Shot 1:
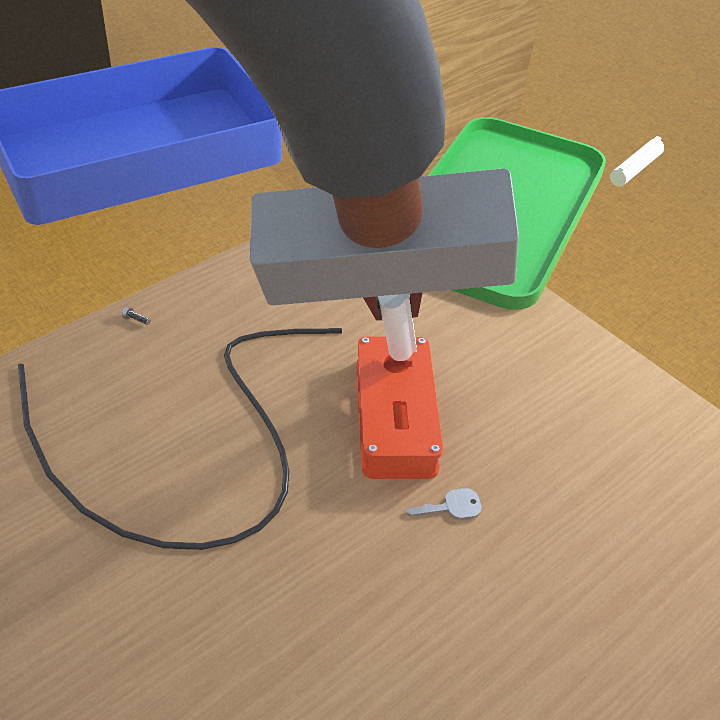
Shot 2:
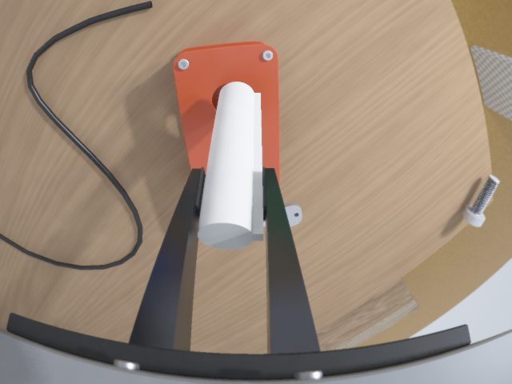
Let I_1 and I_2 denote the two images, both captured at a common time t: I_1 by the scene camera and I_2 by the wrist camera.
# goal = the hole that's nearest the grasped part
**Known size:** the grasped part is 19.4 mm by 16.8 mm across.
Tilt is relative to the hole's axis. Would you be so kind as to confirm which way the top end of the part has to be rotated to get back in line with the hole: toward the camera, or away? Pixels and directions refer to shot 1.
Away

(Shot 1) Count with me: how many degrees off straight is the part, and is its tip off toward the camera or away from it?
18 degrees, away from the camera.

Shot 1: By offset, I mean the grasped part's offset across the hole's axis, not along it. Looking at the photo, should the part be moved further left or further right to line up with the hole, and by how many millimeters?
Further left, 2.5 mm

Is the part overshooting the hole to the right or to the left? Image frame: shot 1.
right

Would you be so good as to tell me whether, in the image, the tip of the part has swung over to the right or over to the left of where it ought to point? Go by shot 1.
It has swung 8° over to the right.

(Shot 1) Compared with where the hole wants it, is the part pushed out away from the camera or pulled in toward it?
Pushed out

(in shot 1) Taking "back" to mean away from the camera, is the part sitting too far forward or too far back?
too far back

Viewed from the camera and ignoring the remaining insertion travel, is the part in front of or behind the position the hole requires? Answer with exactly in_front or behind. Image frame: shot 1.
behind
